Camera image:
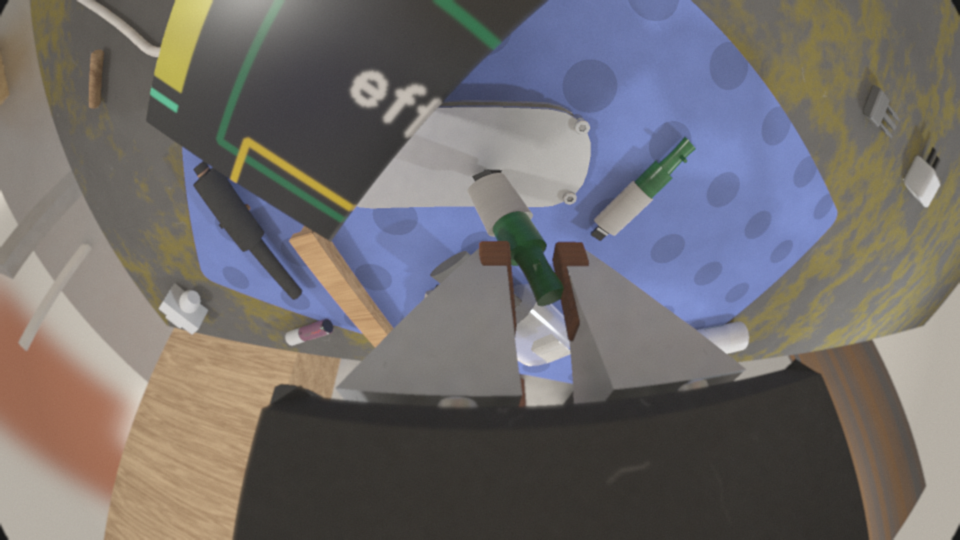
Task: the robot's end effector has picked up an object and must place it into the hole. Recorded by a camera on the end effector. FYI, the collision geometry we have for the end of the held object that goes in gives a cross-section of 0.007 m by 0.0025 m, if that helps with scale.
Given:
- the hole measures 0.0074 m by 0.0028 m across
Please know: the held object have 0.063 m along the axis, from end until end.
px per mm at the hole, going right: 2.6
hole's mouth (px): [492, 172]

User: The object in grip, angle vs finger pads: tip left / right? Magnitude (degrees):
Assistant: 16° left

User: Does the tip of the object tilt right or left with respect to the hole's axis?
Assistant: left
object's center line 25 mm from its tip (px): [502, 210]
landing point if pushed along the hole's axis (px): [481, 173]

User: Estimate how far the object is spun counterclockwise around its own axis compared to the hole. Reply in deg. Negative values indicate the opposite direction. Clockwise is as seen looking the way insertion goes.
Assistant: 19

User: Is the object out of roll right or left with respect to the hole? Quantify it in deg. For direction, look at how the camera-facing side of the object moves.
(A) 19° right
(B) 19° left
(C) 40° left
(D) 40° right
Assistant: B

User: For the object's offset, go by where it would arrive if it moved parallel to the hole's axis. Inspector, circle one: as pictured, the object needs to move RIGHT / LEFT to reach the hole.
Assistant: Right
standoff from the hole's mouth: 0.9 mm
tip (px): [481, 174]
